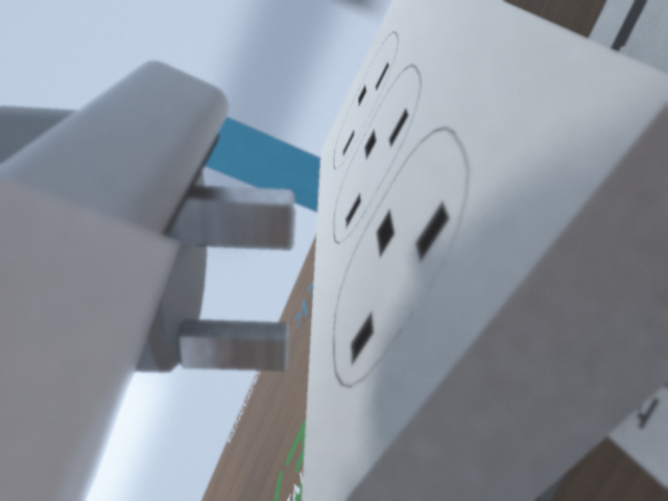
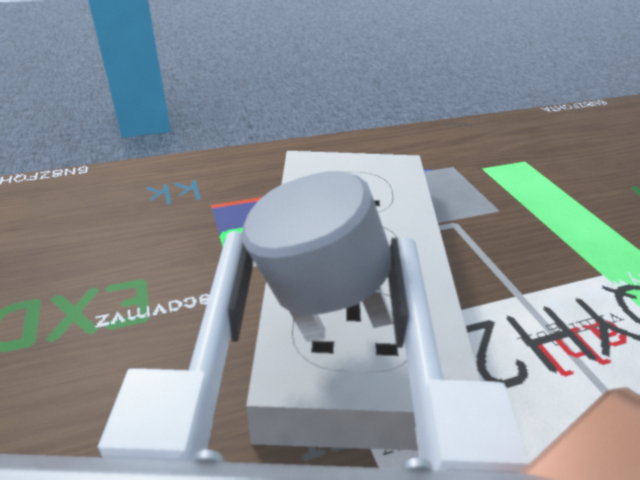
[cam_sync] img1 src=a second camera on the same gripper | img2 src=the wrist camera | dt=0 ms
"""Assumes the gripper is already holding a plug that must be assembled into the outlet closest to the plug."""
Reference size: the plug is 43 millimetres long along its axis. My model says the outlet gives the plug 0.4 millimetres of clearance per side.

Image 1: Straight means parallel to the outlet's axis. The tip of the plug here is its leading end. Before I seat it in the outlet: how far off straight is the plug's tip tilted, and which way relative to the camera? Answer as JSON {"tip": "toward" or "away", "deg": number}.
{"tip": "toward", "deg": 9.0}
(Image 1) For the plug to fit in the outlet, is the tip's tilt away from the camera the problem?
No
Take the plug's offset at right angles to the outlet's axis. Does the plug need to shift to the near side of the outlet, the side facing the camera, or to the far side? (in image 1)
far
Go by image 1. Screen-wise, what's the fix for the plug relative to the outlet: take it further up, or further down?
Take it further up on the screen.
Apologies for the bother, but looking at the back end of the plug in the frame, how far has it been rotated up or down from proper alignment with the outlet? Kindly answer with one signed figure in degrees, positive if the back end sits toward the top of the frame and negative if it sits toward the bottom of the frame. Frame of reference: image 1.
-19.1°
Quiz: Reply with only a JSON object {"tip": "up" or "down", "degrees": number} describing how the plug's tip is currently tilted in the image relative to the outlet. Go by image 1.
{"tip": "up", "degrees": 19.1}
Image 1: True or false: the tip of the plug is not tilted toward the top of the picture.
False
